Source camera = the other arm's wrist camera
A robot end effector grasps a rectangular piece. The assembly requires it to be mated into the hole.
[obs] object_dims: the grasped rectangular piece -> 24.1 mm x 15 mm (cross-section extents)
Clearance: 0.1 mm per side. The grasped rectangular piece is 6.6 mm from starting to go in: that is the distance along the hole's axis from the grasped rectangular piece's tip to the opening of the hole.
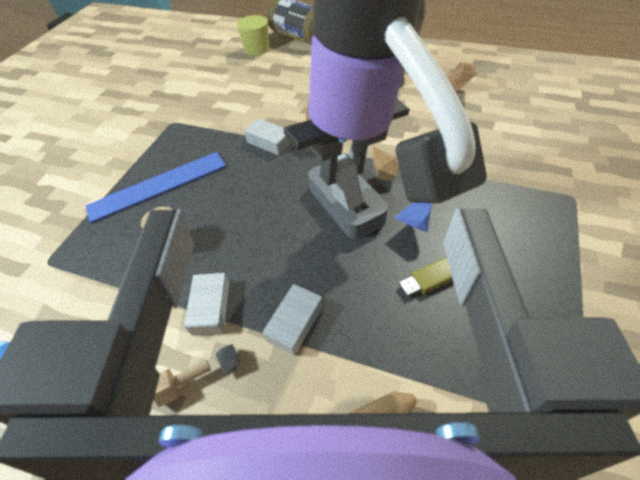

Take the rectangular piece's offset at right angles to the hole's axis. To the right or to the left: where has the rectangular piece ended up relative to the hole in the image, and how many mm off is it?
To the left, 4.9 mm
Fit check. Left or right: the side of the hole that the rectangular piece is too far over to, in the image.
Left
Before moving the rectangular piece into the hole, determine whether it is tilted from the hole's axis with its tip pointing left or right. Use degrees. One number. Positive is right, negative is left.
11
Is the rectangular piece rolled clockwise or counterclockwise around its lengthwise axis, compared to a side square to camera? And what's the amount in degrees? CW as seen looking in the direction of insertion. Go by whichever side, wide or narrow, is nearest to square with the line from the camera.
counterclockwise, 22°
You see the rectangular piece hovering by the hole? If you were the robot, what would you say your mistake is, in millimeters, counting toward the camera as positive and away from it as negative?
+3.6 mm
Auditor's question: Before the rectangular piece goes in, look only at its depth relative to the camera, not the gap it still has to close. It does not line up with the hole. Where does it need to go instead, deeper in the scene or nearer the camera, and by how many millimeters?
Deeper in the scene, 3.6 mm
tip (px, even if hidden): (348,200)
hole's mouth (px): (354,202)
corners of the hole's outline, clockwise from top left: (339,197), (354,190), (370,207), (355,215)
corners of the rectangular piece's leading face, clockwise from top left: (335,197), (348,189), (362,203), (349,211)
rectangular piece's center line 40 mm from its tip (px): (338,163)
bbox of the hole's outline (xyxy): [339, 190, 370, 215]
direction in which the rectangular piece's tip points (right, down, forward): [0.24, 0.64, 0.73]
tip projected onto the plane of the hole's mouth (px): (348,205)
